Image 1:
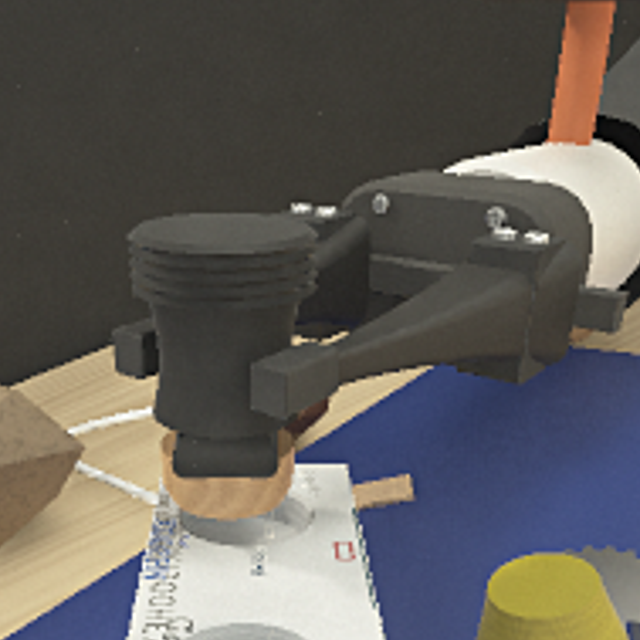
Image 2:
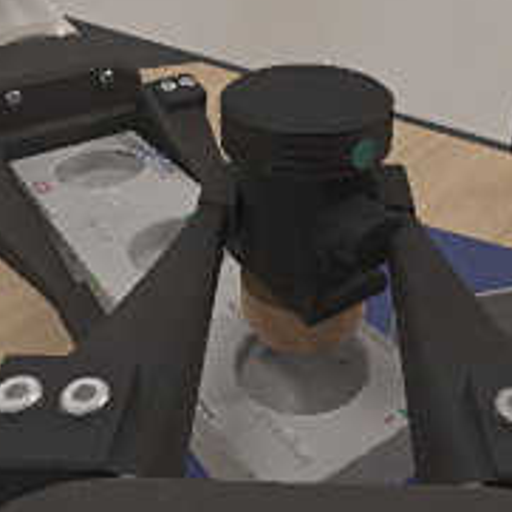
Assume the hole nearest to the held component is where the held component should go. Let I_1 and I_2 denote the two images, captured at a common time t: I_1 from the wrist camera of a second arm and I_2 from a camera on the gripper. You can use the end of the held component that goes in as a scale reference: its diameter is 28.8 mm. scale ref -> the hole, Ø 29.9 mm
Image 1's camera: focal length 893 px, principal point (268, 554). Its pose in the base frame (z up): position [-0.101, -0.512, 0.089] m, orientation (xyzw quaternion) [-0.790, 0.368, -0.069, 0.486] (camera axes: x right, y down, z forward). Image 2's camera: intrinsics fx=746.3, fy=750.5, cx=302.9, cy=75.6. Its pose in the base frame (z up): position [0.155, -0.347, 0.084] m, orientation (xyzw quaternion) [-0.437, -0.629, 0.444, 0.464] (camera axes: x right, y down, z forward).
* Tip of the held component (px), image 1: (228, 492)
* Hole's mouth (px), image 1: (245, 512)
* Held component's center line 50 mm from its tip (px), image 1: (223, 261)
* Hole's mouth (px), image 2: (302, 361)
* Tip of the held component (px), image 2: (302, 315)
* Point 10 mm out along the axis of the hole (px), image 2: (303, 325)
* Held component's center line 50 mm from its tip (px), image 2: (306, 118)
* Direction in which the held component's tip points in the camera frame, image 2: [-0.02, 0.93, 0.35]
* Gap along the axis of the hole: 7.6 mm
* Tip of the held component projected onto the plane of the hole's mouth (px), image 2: (302, 342)
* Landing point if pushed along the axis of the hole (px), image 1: (229, 523)

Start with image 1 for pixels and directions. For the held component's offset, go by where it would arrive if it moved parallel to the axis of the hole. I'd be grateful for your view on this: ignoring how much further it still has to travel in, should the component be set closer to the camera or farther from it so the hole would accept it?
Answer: farther

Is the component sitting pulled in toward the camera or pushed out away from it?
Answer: Pulled in toward the camera, 5.0 mm.
